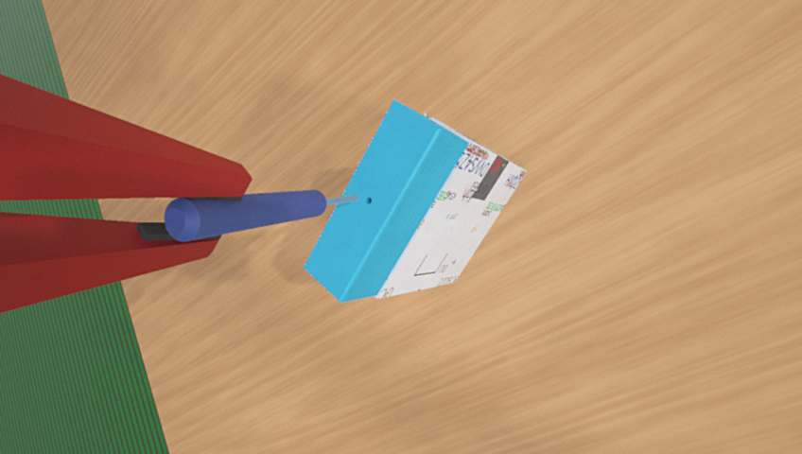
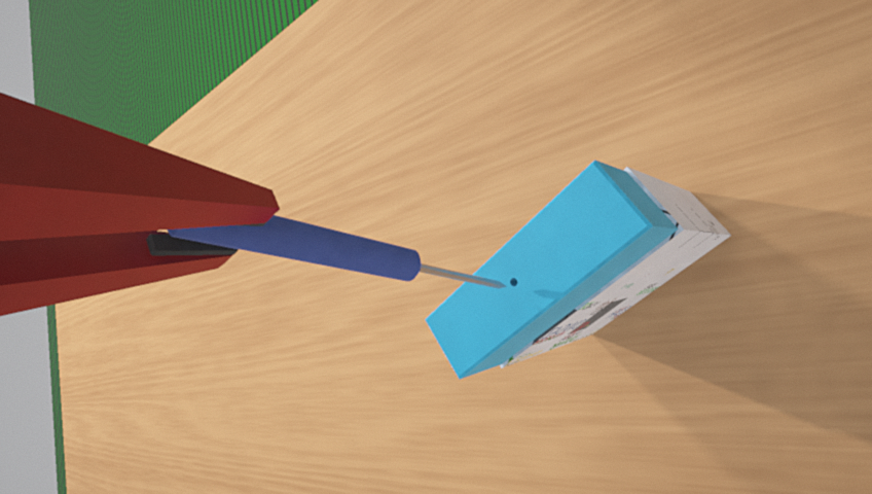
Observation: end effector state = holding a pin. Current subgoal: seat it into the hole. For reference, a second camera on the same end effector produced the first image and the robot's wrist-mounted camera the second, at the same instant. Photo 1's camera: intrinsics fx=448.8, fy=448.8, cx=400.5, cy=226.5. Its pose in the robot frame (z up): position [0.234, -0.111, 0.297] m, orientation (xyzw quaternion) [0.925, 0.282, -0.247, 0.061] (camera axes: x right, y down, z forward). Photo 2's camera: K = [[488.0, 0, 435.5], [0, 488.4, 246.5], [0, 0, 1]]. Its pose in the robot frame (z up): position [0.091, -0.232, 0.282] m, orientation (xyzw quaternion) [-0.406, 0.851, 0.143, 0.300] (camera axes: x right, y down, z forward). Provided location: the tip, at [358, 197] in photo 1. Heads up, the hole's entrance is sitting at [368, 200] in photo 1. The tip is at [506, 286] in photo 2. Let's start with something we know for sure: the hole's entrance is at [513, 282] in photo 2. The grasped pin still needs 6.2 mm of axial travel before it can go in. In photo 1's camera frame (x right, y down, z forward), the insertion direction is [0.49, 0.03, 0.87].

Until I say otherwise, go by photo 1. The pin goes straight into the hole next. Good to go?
Not yet. Tilt the pin's tail end 5.6° toward the top of the picture and 14.3° away from the viewer, pivoting on its tip. Move the pin 0.0007 m toward the bottom of the picture and 0.0010 m toward the viewer. Then slide it straight in.

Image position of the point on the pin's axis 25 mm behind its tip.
[334, 200]

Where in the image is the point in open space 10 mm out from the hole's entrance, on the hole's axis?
[355, 198]

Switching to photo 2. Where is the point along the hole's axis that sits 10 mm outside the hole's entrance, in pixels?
[498, 283]

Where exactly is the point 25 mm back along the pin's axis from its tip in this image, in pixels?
[452, 274]

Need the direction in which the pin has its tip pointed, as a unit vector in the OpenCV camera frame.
[0.74, 0.20, 0.64]

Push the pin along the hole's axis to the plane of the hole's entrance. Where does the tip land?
[515, 285]

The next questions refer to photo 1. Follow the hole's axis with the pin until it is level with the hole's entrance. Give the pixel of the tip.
[367, 198]
